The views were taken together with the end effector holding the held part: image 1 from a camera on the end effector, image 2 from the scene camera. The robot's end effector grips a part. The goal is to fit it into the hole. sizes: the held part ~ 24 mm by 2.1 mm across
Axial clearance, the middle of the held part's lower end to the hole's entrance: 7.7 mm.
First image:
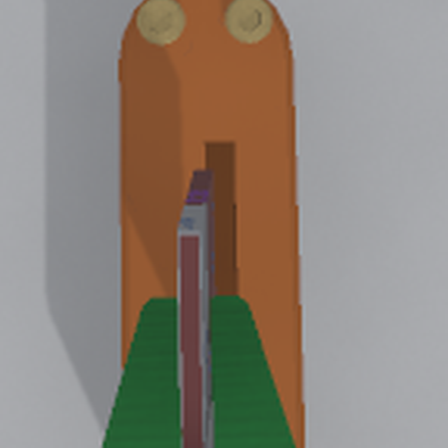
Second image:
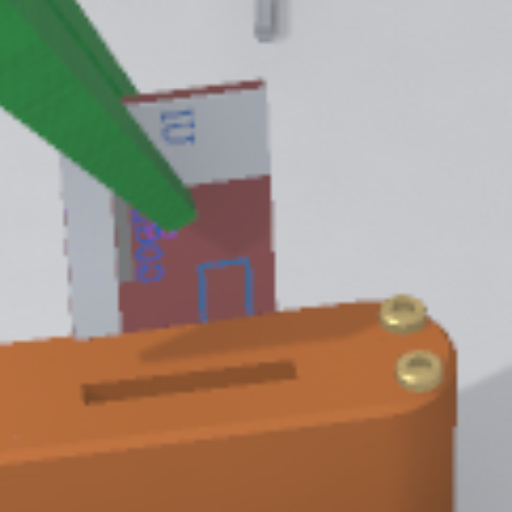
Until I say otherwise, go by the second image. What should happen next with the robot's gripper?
Shift the part 1.6 mm right and 1.7 mm closer to the camera. Then guide it straight in.
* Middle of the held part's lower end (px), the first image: [205, 281]
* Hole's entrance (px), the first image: [221, 253]
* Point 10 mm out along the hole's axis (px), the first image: [222, 272]
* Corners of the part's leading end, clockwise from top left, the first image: [194, 169], [212, 169], [217, 395], [198, 395]
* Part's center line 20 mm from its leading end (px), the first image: [197, 335]
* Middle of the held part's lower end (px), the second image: [174, 322]
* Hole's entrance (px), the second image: [189, 382]
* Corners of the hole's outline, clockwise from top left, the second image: [80, 385], [293, 359], [297, 378], [84, 404]
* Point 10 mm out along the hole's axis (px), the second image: [188, 315]
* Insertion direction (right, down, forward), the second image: [-0.02, 0.86, 0.50]
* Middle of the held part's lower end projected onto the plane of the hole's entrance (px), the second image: [175, 373]
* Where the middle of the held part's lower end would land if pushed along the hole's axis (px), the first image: [206, 266]

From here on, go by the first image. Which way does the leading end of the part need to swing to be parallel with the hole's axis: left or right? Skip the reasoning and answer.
Left

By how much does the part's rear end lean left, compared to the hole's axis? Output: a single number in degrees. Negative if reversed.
2
